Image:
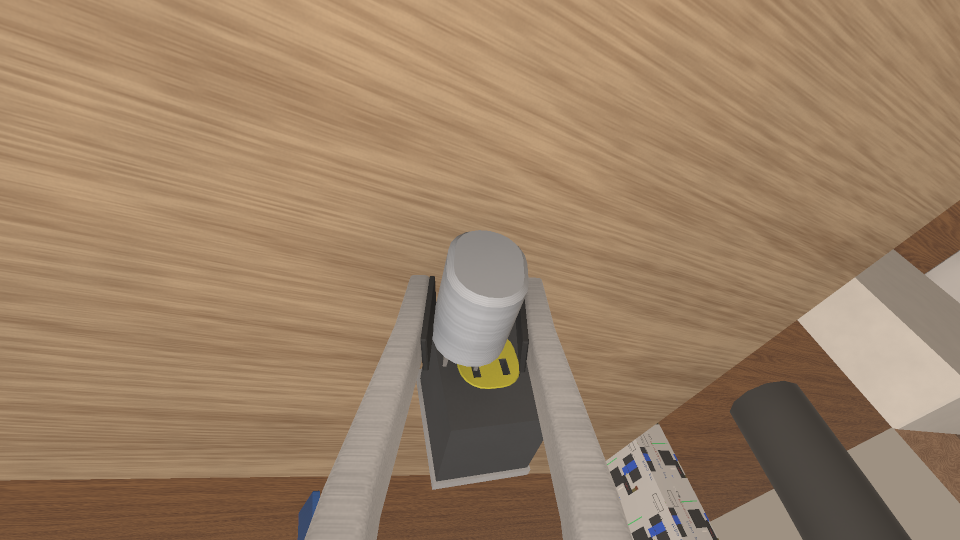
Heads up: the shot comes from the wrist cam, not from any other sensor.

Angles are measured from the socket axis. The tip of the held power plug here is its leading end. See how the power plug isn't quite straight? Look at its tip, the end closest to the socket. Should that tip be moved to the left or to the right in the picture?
Right

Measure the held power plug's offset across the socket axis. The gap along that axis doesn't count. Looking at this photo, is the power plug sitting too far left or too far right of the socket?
It's sitting too far left.

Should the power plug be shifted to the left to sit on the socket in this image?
No

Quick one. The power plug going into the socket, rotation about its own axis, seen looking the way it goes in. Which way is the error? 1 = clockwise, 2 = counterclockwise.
1
